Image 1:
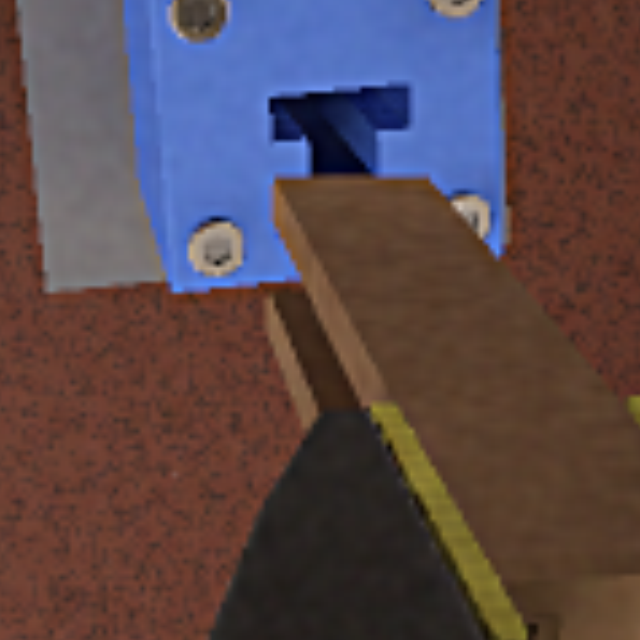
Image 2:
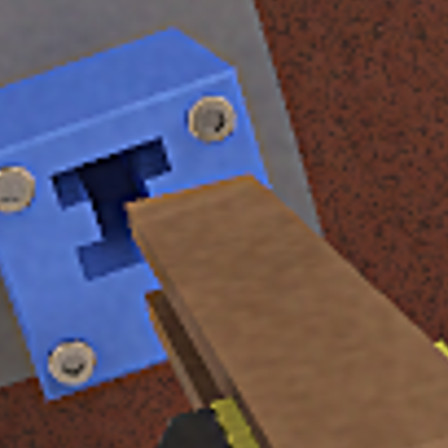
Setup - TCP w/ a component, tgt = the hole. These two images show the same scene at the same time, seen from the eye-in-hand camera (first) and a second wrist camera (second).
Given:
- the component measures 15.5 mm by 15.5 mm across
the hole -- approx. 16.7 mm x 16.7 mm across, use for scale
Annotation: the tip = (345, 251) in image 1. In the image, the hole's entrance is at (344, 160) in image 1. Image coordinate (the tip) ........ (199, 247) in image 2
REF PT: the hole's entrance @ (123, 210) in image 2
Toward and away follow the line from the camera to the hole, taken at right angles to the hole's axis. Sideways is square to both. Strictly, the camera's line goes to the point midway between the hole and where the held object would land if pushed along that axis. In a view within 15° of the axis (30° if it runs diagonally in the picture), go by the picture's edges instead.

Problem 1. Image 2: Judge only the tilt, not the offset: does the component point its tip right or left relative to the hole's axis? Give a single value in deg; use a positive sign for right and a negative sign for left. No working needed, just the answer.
-1
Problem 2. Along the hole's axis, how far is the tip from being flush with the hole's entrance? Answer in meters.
0.029 m
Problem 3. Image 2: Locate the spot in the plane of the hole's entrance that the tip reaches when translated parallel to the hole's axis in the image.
(160, 189)
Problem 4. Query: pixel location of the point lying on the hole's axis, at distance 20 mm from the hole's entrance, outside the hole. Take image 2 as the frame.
(144, 249)
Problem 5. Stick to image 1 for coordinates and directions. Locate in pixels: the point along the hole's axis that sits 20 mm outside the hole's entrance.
(382, 208)
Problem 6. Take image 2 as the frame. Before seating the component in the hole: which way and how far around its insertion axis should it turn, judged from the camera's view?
counterclockwise 6°
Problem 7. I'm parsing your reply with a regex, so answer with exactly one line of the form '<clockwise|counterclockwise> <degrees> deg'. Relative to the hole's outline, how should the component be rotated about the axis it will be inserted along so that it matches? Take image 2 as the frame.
counterclockwise 6 deg
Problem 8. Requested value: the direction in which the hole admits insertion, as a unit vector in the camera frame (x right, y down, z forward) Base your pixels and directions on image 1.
[0.00, -0.24, 0.97]
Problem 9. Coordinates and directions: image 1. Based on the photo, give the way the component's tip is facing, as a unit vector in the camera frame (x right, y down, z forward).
[0.01, -0.25, 0.97]
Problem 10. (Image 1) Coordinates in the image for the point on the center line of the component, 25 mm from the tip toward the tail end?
(399, 343)
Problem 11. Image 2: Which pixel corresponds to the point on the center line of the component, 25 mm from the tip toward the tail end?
(246, 312)
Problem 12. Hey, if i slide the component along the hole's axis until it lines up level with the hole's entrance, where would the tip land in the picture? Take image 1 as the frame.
(294, 174)
